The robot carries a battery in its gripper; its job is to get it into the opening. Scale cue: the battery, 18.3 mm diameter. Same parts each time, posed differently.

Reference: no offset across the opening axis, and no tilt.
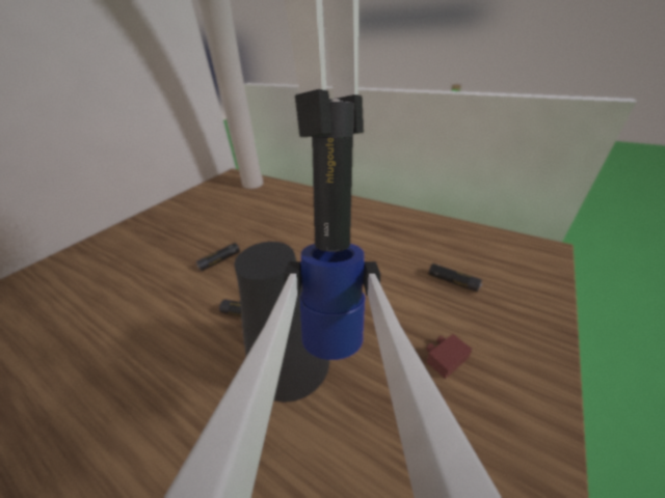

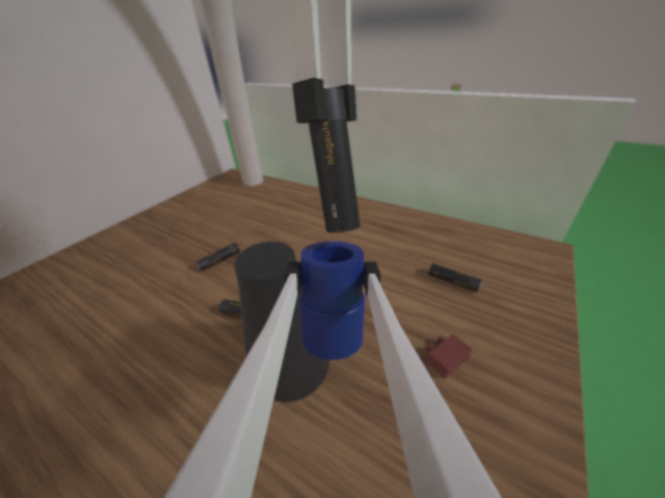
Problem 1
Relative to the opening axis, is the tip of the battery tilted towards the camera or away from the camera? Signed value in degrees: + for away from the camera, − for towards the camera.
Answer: -6
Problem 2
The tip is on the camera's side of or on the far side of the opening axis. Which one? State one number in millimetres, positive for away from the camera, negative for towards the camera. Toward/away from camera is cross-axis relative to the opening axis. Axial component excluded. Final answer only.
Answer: 7.6
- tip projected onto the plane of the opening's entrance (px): (342, 247)
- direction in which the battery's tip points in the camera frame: [0.15, 0.95, 0.29]

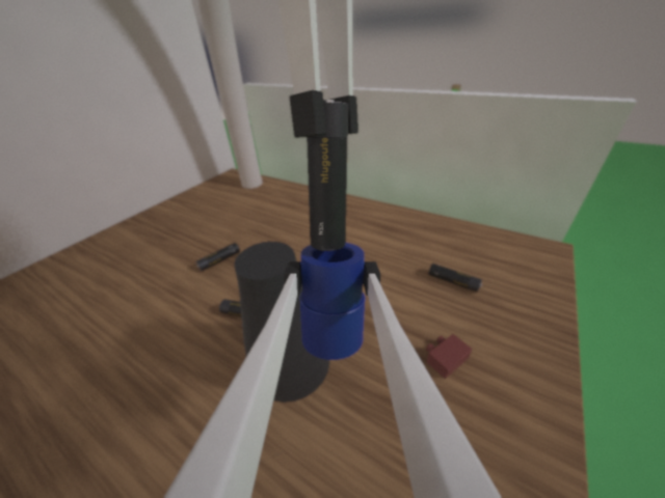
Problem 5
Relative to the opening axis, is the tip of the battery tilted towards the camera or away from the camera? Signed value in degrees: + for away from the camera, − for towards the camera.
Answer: 0
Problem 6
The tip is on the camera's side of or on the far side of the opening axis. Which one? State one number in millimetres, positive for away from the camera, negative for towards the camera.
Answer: 1.4
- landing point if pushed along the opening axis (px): (327, 251)
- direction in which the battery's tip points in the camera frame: [0.00, 0.92, 0.39]

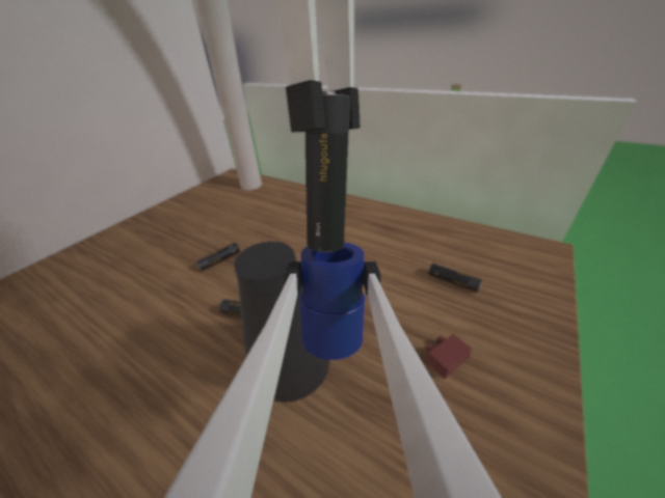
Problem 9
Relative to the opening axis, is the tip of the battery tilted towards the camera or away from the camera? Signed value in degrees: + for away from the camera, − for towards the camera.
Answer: 2
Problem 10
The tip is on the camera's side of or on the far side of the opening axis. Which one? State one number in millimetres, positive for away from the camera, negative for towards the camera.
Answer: -5.1
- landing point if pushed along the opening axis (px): (325, 256)
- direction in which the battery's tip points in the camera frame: [-0.02, 0.90, 0.43]

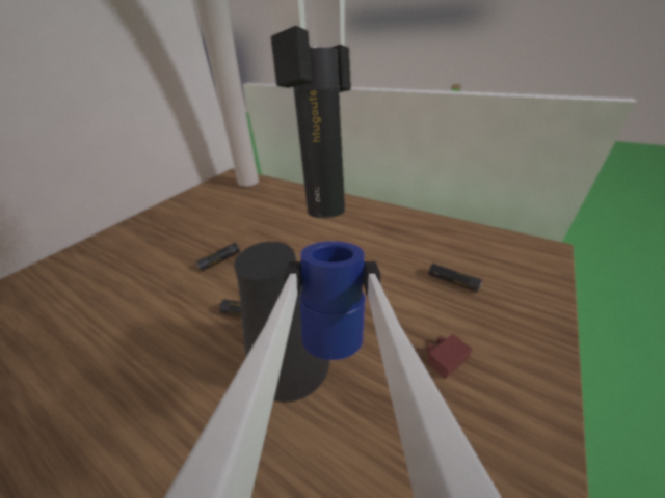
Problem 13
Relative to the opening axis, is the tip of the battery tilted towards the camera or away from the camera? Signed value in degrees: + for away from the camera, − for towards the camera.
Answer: 4
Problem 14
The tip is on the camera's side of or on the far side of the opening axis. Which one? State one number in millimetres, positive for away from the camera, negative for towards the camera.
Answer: -0.9
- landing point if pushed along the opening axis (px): (326, 253)
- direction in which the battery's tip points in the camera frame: [0.07, 0.89, 0.46]

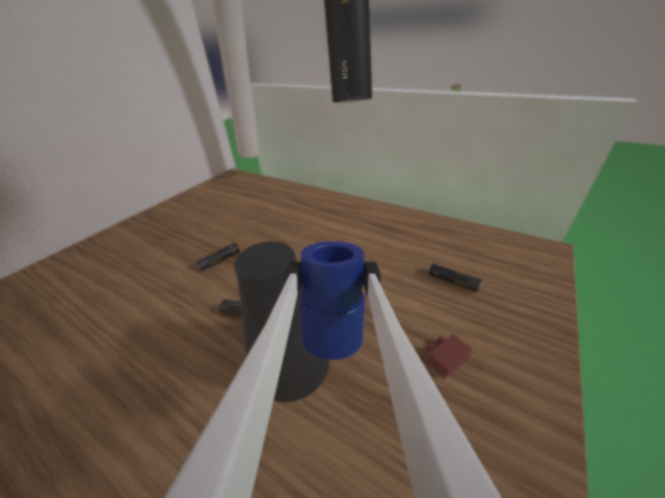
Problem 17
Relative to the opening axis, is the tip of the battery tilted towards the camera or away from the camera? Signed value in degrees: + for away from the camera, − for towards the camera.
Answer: 1
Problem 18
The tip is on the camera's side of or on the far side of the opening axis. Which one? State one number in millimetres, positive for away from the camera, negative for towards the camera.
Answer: 11.8
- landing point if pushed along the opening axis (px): (348, 244)
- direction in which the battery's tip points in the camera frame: [0.09, 0.91, 0.41]
